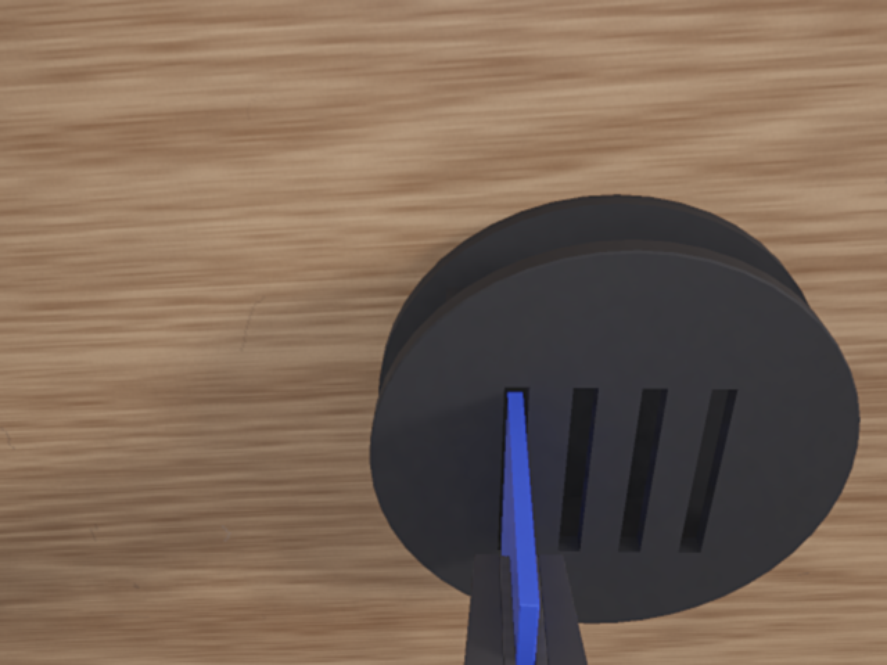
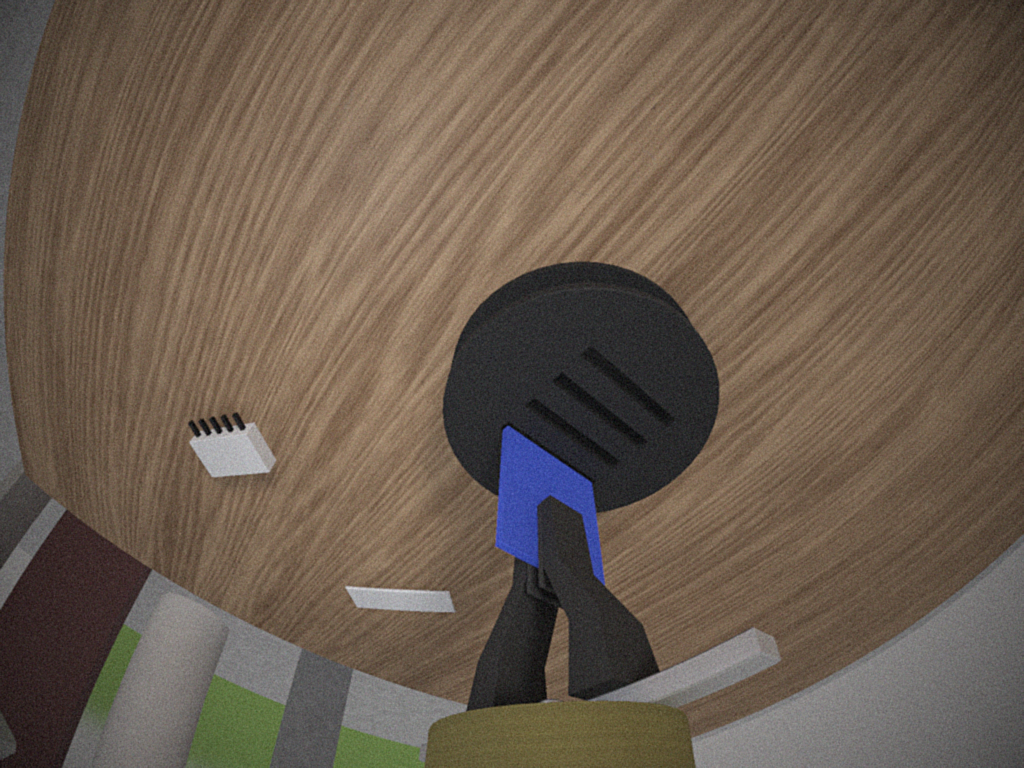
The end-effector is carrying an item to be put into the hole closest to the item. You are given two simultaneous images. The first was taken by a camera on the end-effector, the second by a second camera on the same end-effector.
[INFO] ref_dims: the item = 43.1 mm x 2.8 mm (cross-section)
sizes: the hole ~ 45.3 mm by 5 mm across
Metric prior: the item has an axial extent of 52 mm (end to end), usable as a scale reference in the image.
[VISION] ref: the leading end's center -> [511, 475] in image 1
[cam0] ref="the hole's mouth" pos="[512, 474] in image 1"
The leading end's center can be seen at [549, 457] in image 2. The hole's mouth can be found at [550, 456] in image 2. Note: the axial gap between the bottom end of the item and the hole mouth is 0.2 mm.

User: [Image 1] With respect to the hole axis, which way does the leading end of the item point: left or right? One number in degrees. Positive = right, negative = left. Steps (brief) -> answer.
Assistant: Leading end at [511, 475]
30 mm back along its center line: [517, 588]
If it were straight, that would be at [518, 588]
The difference has a component of 0.9 px left
At about 5.58 px/mm, that's 0.9 / 5.58 = 0.2 mm
Its back end leans asin(0.2 / 30) = 0° that way
Answer: 0
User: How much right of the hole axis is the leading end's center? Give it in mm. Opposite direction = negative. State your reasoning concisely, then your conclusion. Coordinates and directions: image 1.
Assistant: Leading end at [511, 475], hole at [512, 474]
Gap along the axis ≈ 0.2 mm
Pushed straight in, it lands at [511, 474]
Its miss has a component of 1.5 px left
Scale that way ≈ 4.78 px/mm
Offset = 1.5 / 4.78 = 0.3 mm
Answer: -0.3
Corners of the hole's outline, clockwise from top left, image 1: [504, 387], [529, 387], [520, 550], [497, 550]
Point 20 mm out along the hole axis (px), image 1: [517, 545]
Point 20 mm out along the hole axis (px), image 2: [552, 495]
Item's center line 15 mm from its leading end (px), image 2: [551, 486]
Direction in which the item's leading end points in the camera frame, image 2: [0.03, -0.55, 0.84]
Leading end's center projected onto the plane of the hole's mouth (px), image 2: [549, 457]
